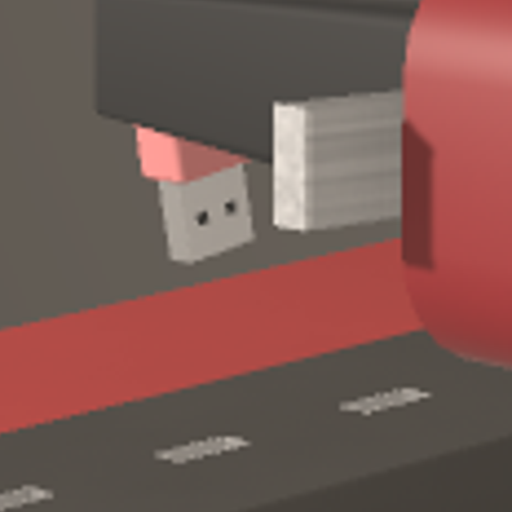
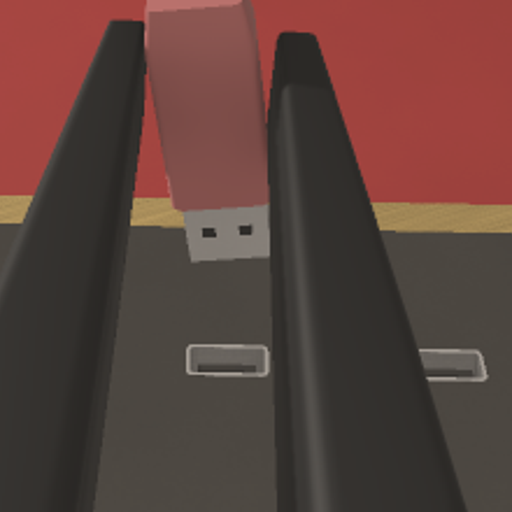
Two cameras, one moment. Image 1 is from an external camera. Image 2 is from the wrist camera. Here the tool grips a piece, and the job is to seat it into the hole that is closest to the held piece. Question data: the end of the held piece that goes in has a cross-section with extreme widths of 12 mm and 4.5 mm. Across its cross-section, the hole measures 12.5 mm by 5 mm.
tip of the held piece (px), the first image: (212, 250)
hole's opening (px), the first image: (202, 448)
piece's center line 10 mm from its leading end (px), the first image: (202, 181)
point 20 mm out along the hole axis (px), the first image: (195, 312)
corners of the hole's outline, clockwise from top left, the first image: (158, 454), (224, 437), (247, 442), (180, 460)
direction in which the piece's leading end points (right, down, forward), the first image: [0.15, 0.95, 0.28]
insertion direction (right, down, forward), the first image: [0.05, 0.97, 0.22]
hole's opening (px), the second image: (227, 360)
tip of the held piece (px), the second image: (231, 248)
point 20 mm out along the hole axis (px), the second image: (228, 273)
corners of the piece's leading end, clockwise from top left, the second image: (192, 240), (271, 235), (272, 257), (190, 262)
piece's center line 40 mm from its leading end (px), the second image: (199, 21)
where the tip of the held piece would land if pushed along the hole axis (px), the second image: (229, 381)
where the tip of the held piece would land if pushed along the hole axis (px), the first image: (223, 453)

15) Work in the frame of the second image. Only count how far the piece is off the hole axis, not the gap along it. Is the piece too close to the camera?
Yes.

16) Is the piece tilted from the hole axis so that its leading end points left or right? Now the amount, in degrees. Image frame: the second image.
right, 7°

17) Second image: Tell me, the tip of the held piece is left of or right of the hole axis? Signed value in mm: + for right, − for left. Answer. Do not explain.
0.4

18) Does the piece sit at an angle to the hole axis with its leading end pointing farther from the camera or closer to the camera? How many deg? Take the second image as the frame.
closer, 1°

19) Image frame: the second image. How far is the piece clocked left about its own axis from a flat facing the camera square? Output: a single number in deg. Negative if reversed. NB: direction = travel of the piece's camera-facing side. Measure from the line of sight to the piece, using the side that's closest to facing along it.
7

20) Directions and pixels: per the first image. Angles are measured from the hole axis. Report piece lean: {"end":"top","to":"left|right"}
{"end":"top","to":"left"}

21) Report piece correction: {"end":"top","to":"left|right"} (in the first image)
{"end":"top","to":"right"}

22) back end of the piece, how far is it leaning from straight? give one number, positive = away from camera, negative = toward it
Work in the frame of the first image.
-4°

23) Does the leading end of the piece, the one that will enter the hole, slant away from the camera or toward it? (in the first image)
away
